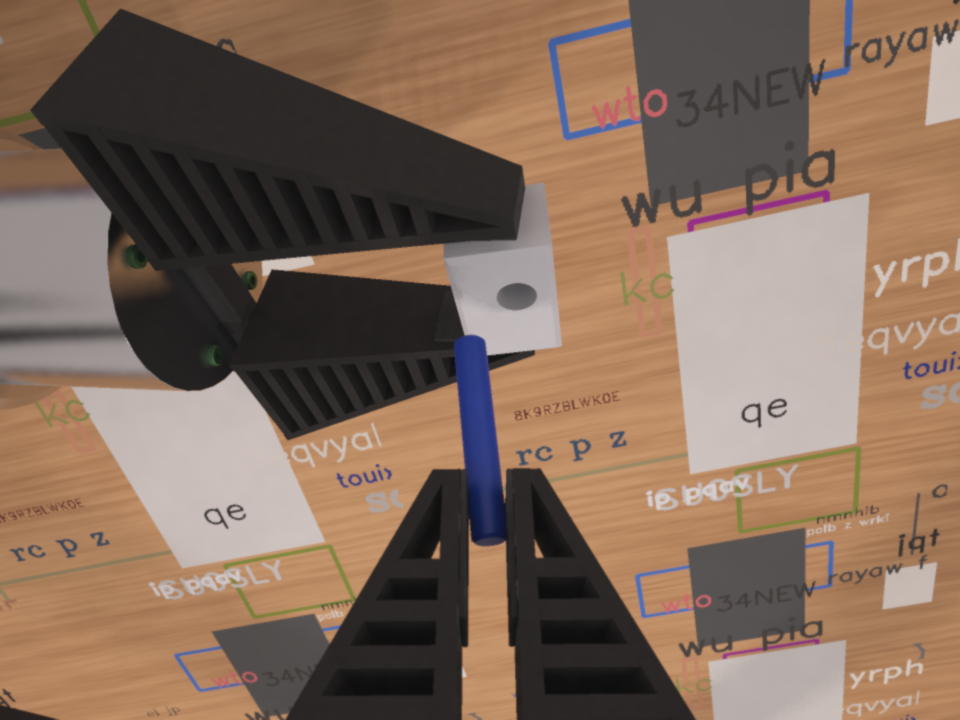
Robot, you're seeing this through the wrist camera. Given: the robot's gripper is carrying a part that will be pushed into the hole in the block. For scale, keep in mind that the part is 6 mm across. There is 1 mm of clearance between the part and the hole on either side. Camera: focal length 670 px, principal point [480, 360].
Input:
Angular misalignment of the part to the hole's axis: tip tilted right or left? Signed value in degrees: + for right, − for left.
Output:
-4
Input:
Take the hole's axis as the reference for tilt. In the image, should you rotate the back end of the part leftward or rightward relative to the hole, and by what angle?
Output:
Leftward, 4°
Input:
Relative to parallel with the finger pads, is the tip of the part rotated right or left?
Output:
left
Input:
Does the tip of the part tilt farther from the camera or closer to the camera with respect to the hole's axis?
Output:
closer
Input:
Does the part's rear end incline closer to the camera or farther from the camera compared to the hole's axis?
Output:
farther
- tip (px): [469, 341]
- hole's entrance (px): [516, 297]
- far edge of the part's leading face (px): [470, 348]
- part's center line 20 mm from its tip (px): [479, 438]
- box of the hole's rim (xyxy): [496, 283, 537, 310]
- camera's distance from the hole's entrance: 13.3 cm
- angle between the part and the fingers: 9°
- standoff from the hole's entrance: 10.5 mm
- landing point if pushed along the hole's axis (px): [468, 299]
